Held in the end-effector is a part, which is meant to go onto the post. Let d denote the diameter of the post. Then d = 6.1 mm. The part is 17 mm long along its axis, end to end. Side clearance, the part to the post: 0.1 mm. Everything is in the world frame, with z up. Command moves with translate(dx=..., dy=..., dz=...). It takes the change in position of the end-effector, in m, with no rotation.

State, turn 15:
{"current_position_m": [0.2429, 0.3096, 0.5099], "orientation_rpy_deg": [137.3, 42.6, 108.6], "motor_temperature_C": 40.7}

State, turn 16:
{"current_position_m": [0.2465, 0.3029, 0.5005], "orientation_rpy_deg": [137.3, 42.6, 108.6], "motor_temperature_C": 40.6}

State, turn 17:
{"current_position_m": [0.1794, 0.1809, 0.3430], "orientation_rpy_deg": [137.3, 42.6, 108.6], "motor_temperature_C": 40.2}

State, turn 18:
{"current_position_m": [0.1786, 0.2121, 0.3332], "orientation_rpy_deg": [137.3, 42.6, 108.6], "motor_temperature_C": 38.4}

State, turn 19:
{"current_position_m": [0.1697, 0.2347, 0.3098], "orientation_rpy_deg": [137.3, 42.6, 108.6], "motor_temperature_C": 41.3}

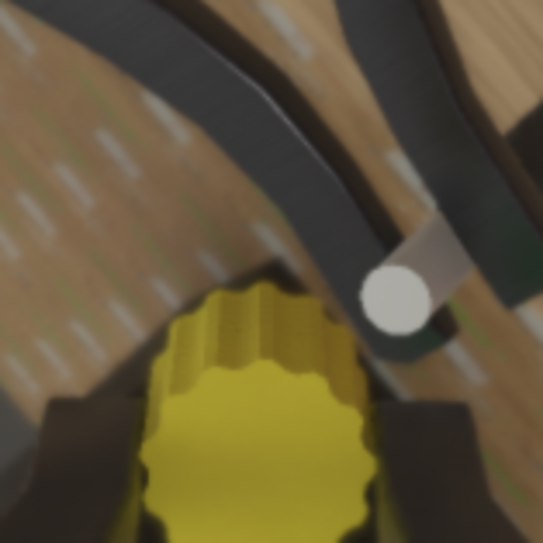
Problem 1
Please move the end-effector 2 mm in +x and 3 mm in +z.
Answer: translate(dx=0.0020, dy=0.0000, dz=0.0030)
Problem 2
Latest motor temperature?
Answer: 41.3 C
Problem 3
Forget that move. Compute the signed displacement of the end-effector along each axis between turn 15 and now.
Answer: [-0.0732, -0.0749, -0.2001]
